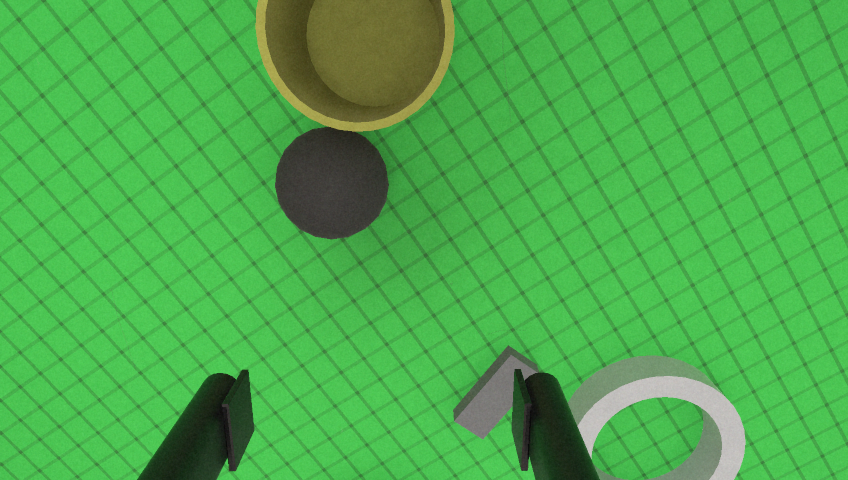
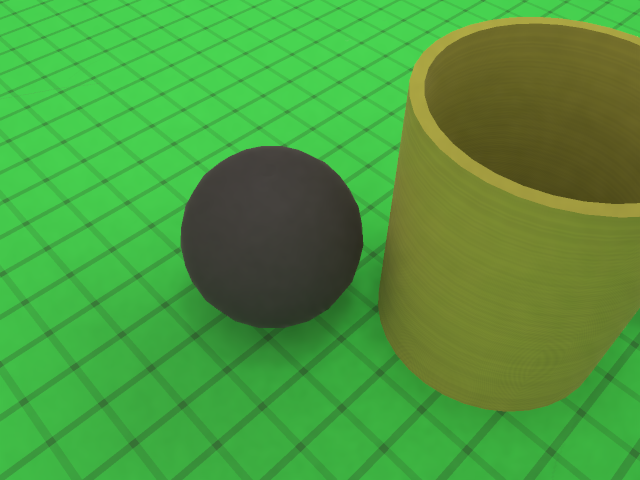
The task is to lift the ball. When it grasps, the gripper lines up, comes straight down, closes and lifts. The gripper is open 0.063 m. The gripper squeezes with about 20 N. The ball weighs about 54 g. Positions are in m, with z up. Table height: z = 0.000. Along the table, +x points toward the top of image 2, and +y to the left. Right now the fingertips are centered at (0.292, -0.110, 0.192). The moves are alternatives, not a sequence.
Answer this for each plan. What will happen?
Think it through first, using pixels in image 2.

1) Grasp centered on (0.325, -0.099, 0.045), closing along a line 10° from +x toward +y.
Open fingertips: (180, 137) and (187, 300)
Their height above the table: 0.045 m
Way in: clear.
The fingers overlap it by 0.005 m from their tips.
They meet a corner or a slope.
That's too steep for friction to hold.
Answer: It slips out as the fingers close.

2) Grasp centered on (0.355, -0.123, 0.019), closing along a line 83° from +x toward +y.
Open fingertips: (191, 191) and (369, 207)
Their height above the table: 0.019 m
Way in: a finger hits the mug at (431, 46).
Answer: A finger hits the mug on the way in.
